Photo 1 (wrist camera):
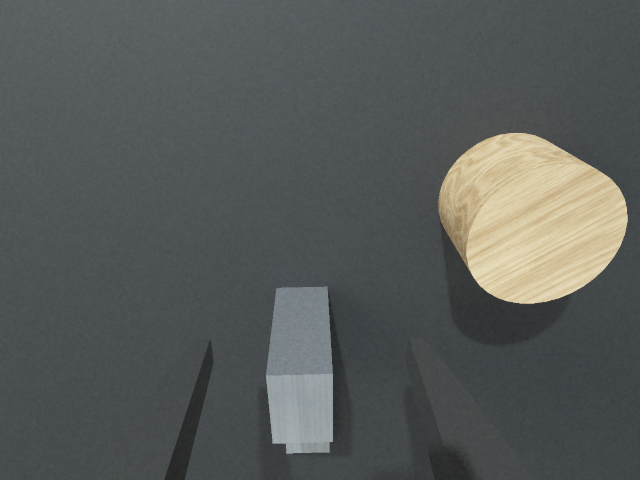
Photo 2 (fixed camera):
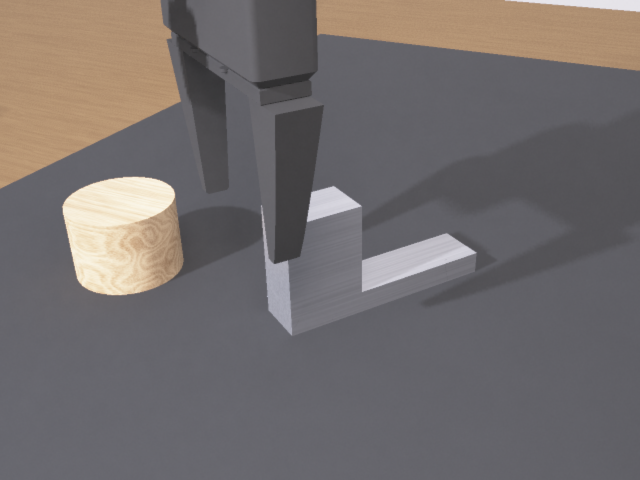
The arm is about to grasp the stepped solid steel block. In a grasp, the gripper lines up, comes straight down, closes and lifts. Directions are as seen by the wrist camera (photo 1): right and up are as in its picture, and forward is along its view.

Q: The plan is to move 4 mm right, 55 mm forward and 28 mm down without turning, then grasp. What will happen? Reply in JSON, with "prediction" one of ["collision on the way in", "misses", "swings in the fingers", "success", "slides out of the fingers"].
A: {"prediction": "success"}

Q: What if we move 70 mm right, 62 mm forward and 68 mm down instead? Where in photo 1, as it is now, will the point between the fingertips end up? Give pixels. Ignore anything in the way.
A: (447, 450)

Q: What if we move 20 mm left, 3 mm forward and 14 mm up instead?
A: (257, 311)

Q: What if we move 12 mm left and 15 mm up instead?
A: (279, 309)
